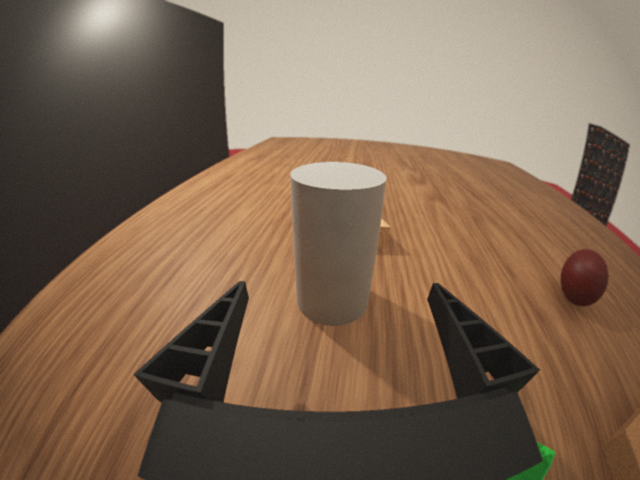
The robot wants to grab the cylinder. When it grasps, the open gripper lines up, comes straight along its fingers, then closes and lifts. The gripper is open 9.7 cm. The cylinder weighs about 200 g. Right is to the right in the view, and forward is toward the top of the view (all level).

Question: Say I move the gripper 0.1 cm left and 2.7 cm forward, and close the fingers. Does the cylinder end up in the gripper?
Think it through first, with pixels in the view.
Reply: Open fingertips: [255, 259] and [414, 261]
Their height above the table: 4.9 cm
Way in: clear.
The fingers overlap it by 0.9 cm from their tips.
They meet a corner or a slope.
That's too steep for friction to hold.
Answer: No

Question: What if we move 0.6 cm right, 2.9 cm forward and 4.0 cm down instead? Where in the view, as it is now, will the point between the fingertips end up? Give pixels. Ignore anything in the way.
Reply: [342, 307]

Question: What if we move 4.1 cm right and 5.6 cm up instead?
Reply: [441, 191]

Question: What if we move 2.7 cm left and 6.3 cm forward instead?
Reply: [297, 231]

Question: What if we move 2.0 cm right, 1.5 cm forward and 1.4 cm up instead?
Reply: [377, 252]
